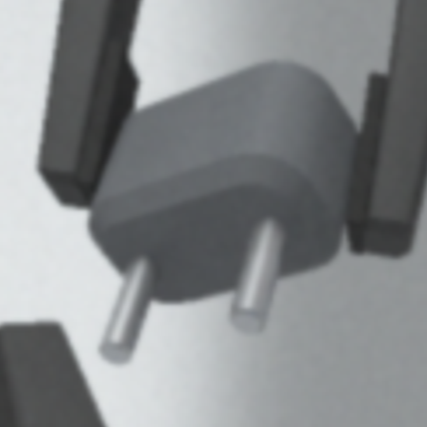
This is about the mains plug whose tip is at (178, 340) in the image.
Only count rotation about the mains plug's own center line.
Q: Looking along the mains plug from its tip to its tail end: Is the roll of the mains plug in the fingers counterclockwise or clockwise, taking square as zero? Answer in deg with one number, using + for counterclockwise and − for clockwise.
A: 31

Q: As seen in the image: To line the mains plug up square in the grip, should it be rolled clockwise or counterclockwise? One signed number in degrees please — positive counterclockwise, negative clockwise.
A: -31

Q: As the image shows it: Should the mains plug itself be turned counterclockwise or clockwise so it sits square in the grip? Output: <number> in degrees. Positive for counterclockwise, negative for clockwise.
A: -31
